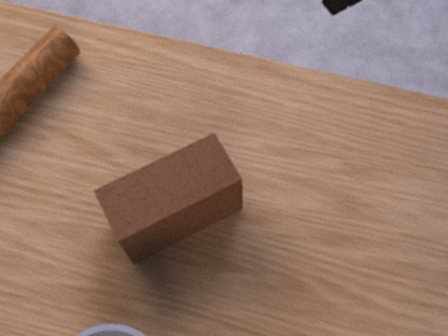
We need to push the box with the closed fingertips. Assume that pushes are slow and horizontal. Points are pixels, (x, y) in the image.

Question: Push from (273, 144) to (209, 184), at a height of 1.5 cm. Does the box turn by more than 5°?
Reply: No.
